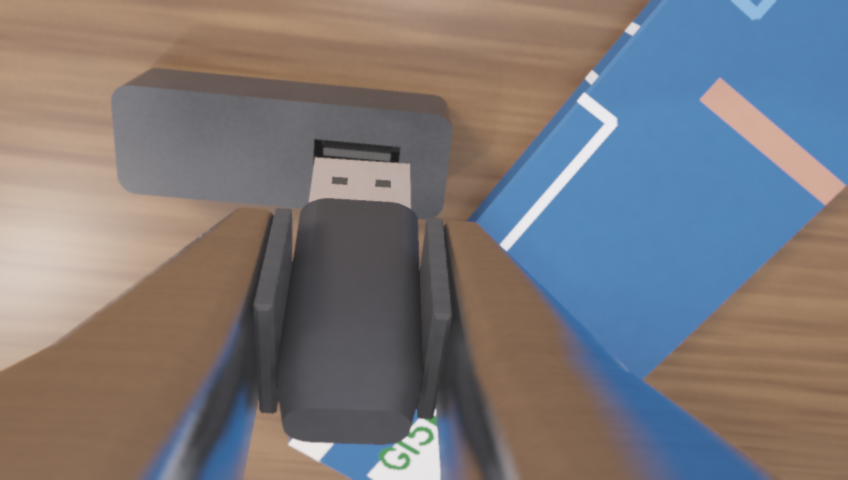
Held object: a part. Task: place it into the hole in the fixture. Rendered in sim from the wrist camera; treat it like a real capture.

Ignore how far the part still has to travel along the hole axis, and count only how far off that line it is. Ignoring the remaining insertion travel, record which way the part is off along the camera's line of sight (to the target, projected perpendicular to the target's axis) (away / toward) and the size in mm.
Toward, 2 mm
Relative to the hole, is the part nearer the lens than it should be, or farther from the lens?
Nearer
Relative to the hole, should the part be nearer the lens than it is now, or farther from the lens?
Farther
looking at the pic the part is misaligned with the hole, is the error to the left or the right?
to the right
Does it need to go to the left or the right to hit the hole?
left
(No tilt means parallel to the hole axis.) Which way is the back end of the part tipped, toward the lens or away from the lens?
Away from the lens
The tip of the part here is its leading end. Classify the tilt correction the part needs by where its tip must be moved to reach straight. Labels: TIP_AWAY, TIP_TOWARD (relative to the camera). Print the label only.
TIP_AWAY
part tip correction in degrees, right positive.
5
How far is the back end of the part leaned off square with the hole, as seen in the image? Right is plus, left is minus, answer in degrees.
5°
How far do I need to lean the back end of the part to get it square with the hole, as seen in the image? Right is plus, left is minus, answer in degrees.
-5°
